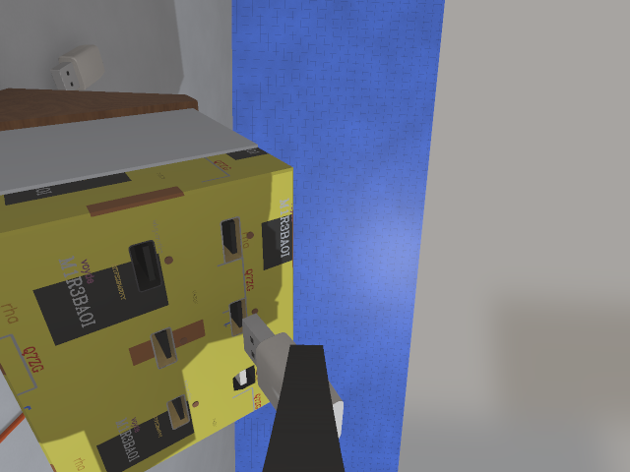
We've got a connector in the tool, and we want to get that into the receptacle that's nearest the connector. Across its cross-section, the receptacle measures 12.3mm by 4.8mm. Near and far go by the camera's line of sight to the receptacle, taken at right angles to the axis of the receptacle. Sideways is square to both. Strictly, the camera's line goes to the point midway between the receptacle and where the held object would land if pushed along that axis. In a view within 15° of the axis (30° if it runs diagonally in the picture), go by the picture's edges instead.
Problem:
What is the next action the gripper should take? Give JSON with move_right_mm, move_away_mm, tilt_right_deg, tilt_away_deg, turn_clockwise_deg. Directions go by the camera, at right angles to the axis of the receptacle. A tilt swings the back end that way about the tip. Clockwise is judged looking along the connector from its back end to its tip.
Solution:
{"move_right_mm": 0.0, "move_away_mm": 0.0, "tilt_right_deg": 0, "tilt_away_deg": 0, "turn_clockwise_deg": 0}
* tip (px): [250, 331]
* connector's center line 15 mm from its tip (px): [277, 366]
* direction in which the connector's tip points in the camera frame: [-0.58, -0.43, 0.69]
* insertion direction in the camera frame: [-0.58, -0.43, 0.69]
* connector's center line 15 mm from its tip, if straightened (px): [277, 366]
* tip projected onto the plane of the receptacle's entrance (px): [238, 317]
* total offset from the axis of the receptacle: 0.0 mm
